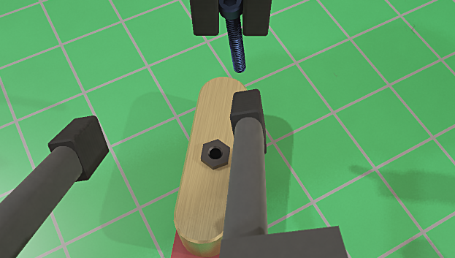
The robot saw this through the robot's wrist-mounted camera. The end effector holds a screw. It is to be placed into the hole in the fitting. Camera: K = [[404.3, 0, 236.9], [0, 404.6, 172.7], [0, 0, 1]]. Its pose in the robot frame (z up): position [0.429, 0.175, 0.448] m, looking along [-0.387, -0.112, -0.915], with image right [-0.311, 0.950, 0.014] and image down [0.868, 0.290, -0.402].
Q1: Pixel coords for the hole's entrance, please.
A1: [215, 152]
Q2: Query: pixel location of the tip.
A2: [239, 67]
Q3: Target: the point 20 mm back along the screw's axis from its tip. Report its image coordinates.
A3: [235, 36]
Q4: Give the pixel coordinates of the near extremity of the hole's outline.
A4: [215, 158]
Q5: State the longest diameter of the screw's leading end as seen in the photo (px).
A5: 12
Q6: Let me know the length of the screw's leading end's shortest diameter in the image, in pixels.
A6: 11
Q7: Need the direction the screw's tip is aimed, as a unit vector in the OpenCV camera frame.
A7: [0.08, 0.28, 0.96]
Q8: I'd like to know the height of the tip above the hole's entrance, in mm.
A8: 36
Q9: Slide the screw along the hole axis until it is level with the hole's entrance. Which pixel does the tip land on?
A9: [238, 116]
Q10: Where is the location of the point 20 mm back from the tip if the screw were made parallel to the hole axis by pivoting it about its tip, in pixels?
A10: [240, 30]
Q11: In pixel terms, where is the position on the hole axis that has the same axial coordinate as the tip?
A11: [211, 109]
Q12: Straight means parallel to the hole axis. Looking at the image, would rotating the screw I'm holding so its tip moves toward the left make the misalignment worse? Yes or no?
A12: No
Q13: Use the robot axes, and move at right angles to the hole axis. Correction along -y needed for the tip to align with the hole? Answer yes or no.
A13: Yes
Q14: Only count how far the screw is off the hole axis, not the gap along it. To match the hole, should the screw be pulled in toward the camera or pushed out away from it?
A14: Pulled in
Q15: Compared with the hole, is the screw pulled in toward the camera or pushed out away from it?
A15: Pushed out
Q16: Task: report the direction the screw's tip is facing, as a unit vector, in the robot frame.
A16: [-0.15, 0.05, -0.99]
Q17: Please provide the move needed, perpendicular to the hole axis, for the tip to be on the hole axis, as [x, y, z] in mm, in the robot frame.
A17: [21.3, -3.9, 0.0]
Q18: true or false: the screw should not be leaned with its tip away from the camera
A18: true
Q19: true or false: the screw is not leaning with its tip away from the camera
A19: false
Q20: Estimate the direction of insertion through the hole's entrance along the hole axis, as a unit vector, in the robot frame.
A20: [0.00, 0.00, -1.00]
